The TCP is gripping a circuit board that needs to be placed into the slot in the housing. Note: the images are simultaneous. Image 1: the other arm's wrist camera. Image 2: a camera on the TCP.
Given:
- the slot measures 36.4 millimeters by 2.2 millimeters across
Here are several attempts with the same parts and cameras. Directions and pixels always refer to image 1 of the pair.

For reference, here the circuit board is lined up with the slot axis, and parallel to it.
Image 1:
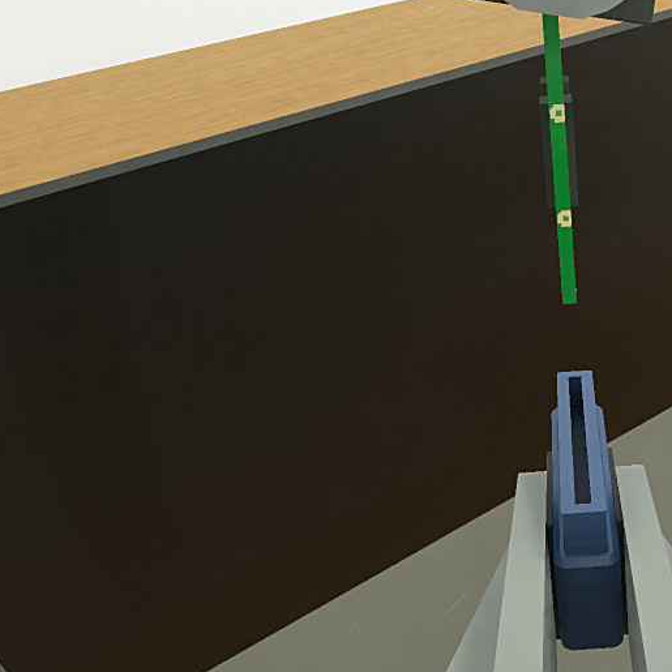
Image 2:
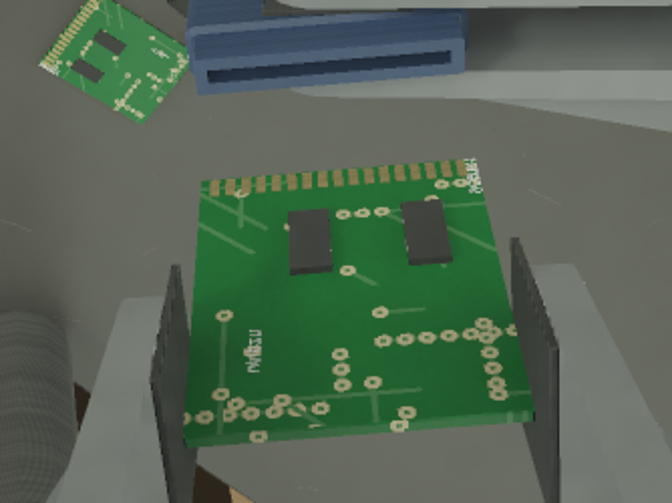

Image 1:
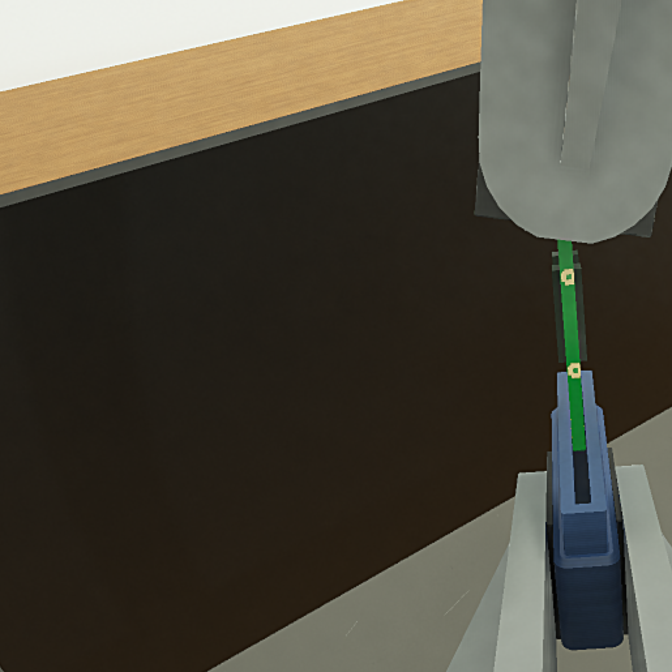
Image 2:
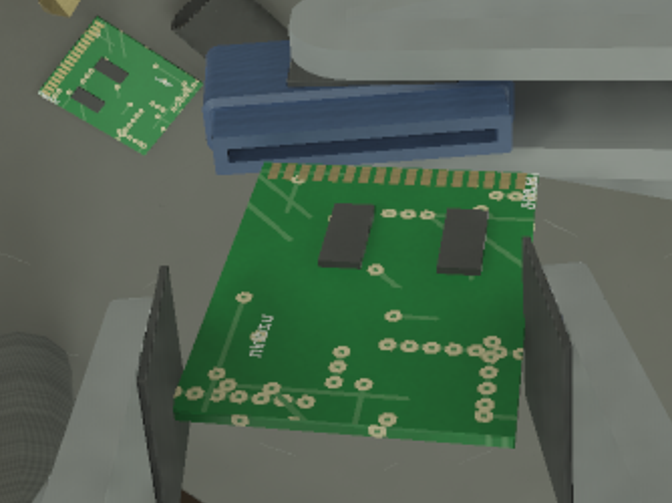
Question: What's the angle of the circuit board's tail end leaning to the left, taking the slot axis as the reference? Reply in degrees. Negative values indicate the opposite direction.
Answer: 0
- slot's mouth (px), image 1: (578, 432)

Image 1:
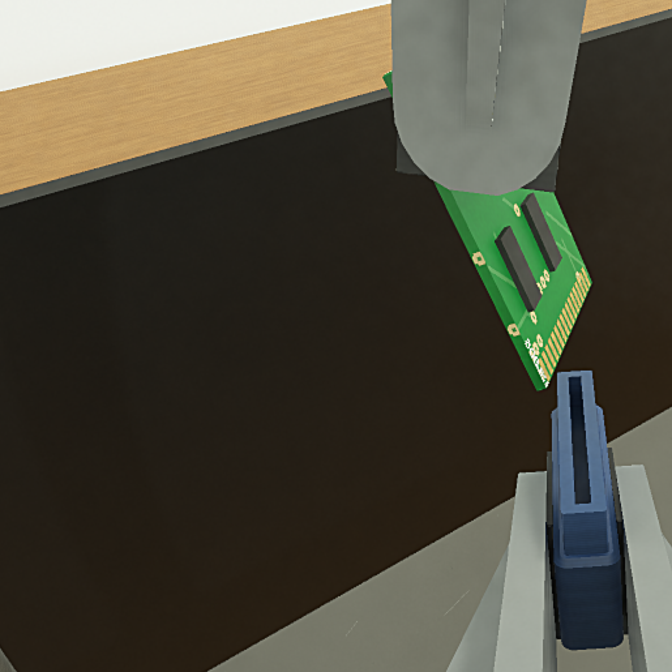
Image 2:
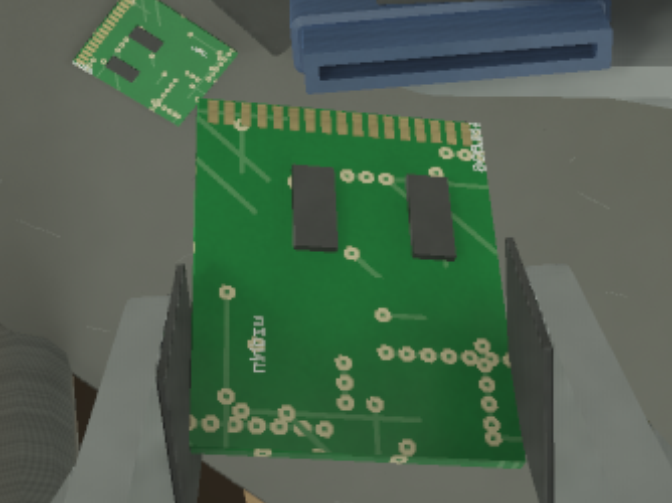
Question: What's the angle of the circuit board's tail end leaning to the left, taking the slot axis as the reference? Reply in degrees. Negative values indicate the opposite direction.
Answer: 19
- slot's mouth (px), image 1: (578, 432)
